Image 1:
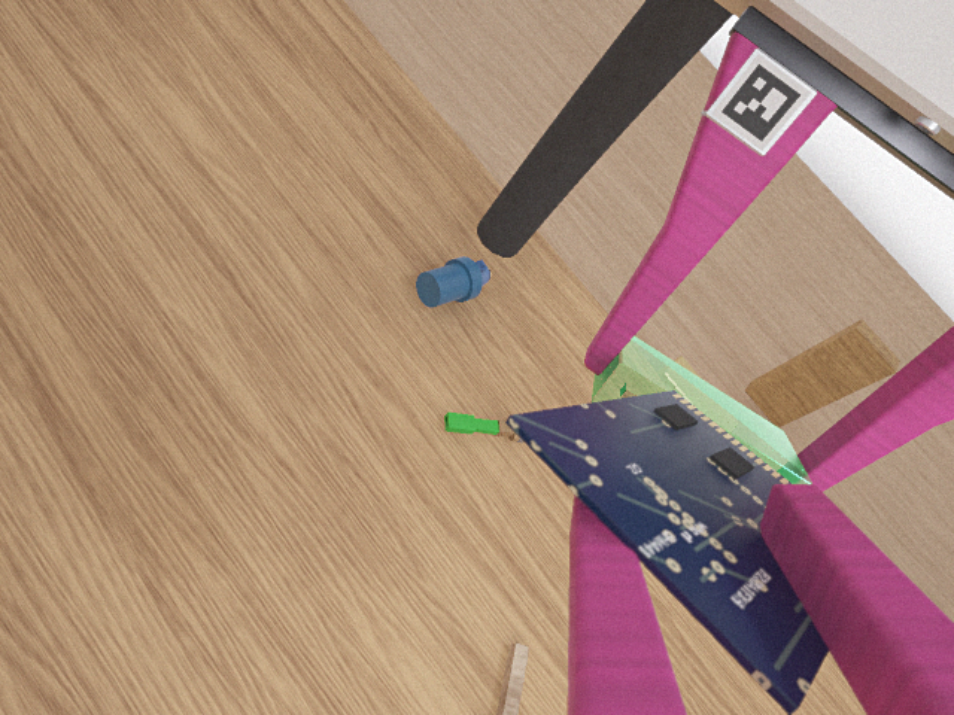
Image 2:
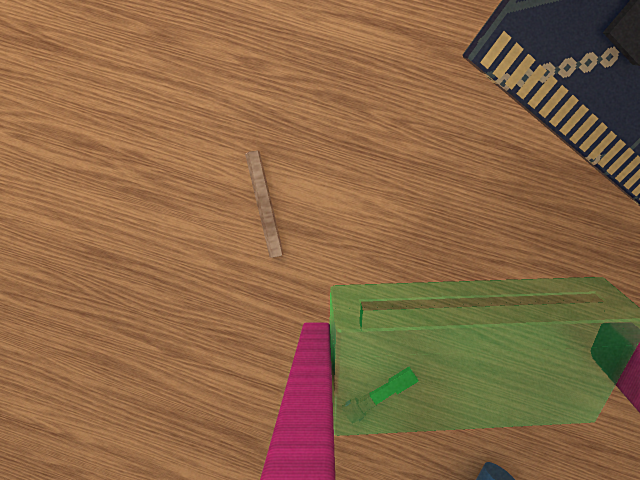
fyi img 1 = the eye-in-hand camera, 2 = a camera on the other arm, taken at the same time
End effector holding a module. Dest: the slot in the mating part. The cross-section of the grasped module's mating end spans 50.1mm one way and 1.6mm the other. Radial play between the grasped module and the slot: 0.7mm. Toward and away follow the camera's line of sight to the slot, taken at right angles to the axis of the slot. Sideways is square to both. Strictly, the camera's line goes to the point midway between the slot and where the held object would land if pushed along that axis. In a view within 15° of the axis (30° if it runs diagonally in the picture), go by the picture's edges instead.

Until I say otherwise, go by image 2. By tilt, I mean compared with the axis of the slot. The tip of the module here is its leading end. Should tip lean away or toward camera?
away
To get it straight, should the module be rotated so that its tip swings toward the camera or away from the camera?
Away from the camera
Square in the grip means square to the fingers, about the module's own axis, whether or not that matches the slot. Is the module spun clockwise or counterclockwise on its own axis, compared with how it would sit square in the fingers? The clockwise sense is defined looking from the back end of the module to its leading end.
Clockwise
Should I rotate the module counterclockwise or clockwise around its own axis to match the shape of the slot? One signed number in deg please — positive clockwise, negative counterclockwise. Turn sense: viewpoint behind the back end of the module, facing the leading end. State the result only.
3.7
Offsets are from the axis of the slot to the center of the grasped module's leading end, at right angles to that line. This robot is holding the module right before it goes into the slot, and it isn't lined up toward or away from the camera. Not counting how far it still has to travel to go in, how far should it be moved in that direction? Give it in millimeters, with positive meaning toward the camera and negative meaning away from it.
-12.4 mm
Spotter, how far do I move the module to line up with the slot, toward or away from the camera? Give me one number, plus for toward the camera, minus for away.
-12.4 mm
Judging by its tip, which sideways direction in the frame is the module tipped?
Left
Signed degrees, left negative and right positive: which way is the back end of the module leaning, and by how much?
+25.2°
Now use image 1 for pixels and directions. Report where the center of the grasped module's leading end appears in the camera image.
[764, 465]
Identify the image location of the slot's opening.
[700, 443]
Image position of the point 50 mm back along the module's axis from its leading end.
[667, 518]
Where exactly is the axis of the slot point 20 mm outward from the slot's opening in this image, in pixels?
[710, 482]
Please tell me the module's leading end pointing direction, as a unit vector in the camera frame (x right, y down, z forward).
[0.66, -0.02, 0.75]
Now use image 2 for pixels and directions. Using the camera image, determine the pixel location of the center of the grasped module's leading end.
[597, 169]
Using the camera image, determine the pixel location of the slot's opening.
[483, 300]
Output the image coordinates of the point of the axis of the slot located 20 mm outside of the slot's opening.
[505, 215]
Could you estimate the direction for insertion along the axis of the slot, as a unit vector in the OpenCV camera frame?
[0.00, 0.87, 0.50]
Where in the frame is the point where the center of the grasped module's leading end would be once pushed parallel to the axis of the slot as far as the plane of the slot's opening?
[527, 357]
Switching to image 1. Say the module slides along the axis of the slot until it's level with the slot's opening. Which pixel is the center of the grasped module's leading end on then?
[735, 399]
